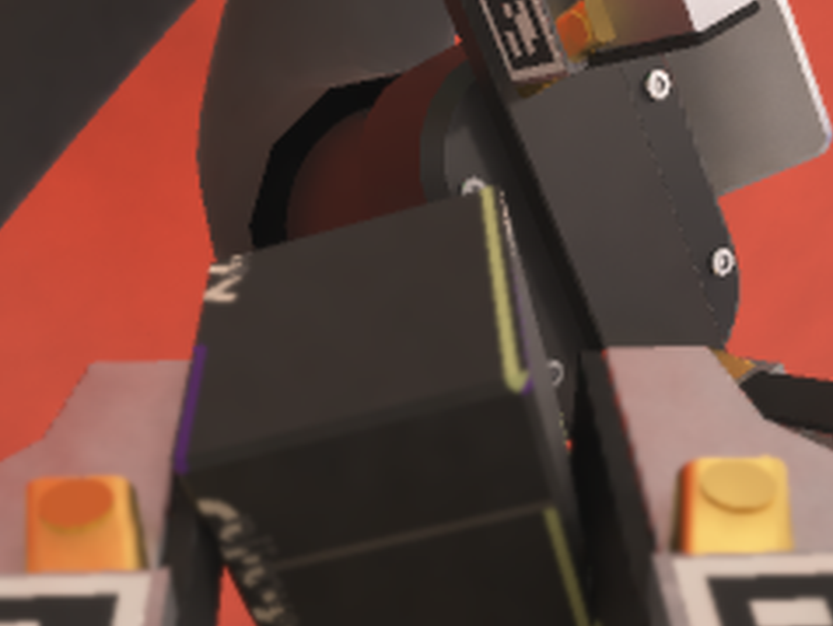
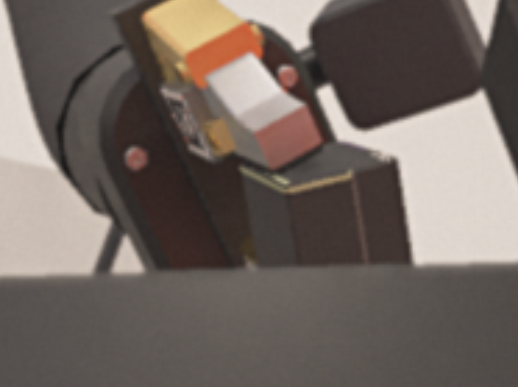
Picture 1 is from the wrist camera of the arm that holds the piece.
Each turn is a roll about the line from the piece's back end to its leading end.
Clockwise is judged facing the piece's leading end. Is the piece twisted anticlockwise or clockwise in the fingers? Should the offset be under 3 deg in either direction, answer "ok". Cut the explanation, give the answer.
Clockwise
